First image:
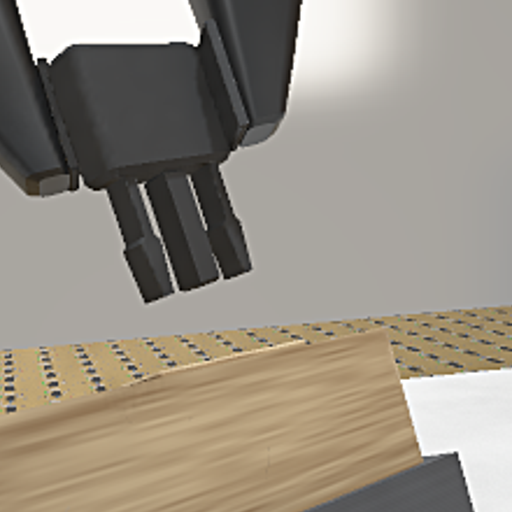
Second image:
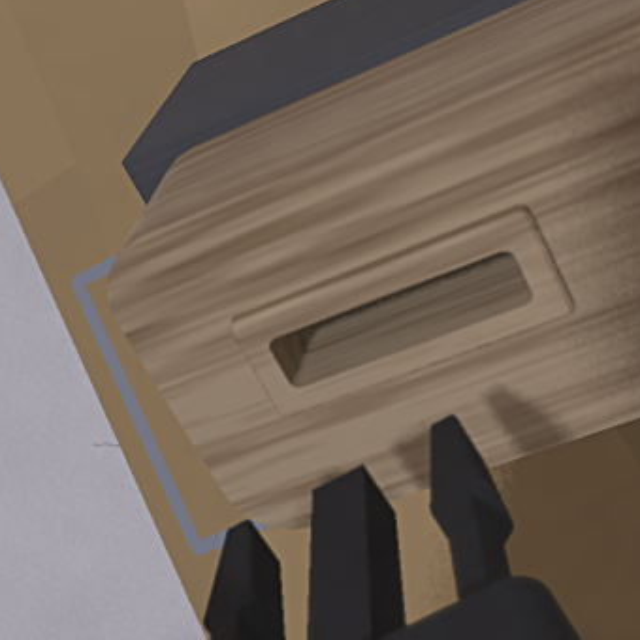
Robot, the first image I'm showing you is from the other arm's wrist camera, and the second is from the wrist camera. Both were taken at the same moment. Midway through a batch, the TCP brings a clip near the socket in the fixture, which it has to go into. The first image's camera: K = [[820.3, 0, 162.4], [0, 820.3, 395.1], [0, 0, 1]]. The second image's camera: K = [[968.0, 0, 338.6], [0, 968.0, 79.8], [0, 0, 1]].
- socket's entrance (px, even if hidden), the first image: (214, 361)
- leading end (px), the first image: (200, 286)
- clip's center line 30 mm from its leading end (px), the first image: (135, 92)
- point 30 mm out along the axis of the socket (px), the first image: (158, 156)
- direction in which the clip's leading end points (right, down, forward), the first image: [0.32, 0.94, 0.07]
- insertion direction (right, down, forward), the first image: [0.26, 0.96, -0.03]
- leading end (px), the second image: (354, 497)
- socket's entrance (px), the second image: (398, 321)
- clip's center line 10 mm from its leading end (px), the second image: (357, 600)
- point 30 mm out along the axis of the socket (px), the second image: (387, 634)
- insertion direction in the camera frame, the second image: [0.08, -0.32, 0.94]
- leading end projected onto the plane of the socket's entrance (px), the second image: (362, 395)
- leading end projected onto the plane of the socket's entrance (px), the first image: (221, 362)

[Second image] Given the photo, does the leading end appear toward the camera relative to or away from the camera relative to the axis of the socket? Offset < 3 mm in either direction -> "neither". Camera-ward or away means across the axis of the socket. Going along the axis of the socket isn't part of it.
away

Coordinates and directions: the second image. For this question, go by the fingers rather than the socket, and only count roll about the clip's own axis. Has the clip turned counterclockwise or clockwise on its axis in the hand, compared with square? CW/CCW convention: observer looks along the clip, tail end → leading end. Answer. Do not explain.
counterclockwise

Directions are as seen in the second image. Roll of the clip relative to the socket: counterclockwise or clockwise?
counterclockwise

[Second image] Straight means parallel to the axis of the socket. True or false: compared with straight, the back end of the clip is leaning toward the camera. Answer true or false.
true

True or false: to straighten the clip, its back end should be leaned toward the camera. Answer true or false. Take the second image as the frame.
false

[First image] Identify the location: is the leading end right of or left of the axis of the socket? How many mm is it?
right, 1.0 mm

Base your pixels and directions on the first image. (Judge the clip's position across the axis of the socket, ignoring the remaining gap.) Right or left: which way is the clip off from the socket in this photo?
It's off to the right.

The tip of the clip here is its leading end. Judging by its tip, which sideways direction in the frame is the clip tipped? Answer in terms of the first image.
Right
